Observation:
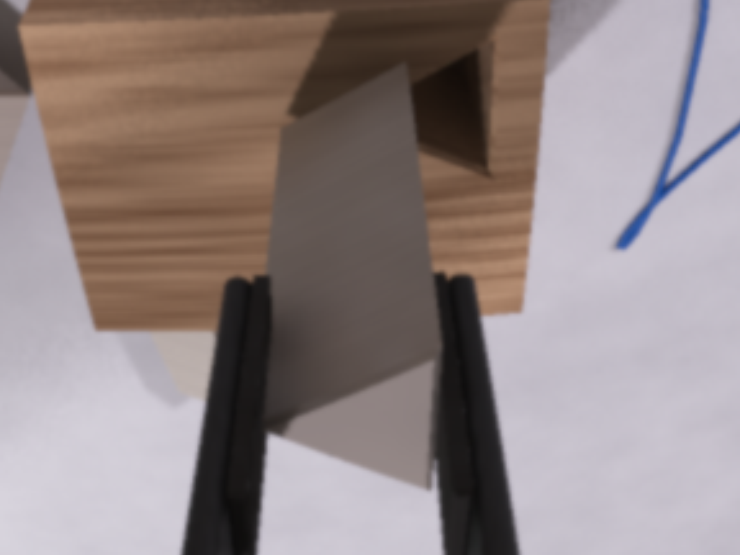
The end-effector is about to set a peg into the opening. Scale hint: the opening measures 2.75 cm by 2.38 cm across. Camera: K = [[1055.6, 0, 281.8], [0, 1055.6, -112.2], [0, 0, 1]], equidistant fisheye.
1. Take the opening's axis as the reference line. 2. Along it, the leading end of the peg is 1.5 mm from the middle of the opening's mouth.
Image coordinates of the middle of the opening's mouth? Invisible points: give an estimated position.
(445, 114)
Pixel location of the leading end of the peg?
(363, 124)
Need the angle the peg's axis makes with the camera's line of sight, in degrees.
29
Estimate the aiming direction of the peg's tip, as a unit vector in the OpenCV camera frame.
[0.05, -0.28, 0.96]
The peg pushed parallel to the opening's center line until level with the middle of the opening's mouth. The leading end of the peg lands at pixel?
(363, 118)
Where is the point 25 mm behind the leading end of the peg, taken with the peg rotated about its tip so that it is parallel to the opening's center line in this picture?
(372, 228)
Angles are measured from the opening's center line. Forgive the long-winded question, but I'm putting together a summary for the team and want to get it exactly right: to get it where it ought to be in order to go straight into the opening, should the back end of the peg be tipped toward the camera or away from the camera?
Away
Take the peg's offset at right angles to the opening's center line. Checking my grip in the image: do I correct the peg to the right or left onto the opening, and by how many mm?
Right, 14 mm
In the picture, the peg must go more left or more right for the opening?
More right
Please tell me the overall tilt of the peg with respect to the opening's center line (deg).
9
